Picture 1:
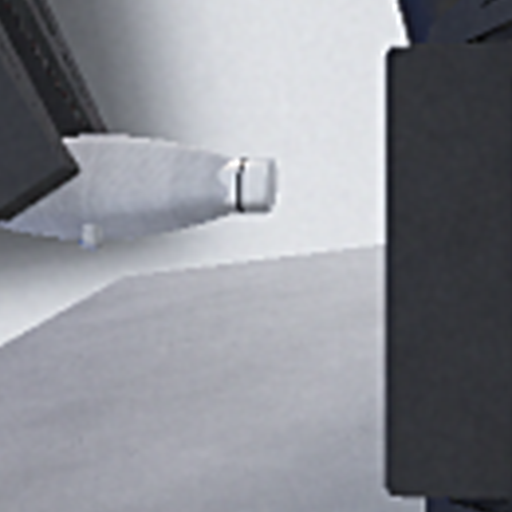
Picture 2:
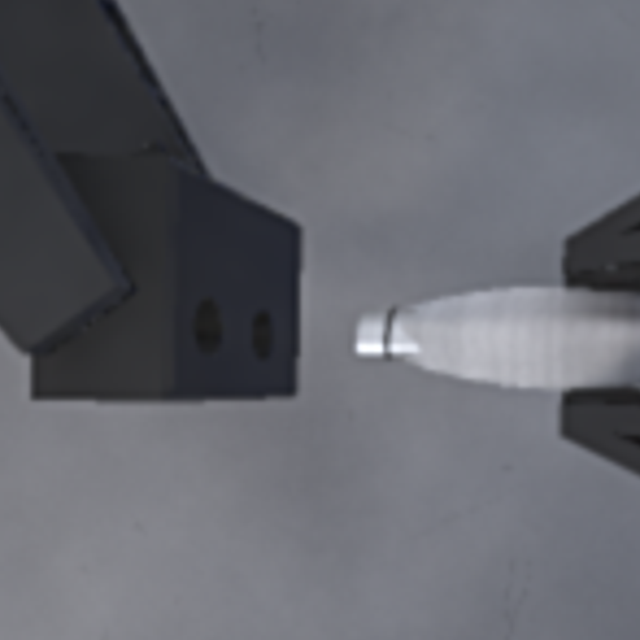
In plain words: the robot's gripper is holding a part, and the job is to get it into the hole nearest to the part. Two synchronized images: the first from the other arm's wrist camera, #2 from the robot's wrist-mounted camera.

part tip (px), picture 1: (271, 185)
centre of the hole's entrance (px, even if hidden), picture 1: (404, 170)
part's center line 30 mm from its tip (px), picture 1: (64, 188)
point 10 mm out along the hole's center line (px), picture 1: (333, 171)
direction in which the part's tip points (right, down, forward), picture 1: [1.00, 0.00, -0.09]
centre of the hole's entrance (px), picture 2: (209, 327)
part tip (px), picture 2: (363, 332)
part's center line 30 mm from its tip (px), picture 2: (606, 338)
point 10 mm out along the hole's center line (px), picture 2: (289, 328)
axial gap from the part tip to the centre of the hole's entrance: 18.7 mm
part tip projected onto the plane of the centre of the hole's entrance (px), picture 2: (214, 329)
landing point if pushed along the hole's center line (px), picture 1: (405, 183)

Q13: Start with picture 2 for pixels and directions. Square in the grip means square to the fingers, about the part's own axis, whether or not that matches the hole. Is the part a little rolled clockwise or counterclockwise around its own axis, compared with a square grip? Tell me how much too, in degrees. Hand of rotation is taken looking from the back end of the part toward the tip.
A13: counterclockwise, 27°

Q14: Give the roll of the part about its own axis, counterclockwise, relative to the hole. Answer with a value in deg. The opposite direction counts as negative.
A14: 27

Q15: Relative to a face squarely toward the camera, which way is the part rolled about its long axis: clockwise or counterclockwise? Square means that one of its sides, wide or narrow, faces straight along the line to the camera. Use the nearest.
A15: counterclockwise

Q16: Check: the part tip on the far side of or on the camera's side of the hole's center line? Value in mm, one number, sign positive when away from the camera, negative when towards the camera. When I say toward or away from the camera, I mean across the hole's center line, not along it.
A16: 1.7
